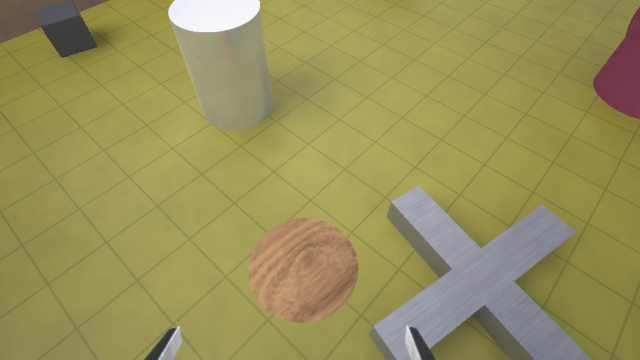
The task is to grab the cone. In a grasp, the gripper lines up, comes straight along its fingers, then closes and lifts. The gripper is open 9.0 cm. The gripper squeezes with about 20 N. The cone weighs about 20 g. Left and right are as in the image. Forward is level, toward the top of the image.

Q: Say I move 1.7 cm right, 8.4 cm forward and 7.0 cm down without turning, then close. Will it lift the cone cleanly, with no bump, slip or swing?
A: No.

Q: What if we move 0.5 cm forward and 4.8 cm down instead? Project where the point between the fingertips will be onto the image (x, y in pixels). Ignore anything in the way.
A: [299, 346]

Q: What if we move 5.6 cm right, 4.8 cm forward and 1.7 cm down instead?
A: [407, 244]

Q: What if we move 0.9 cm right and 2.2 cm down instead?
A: [315, 346]
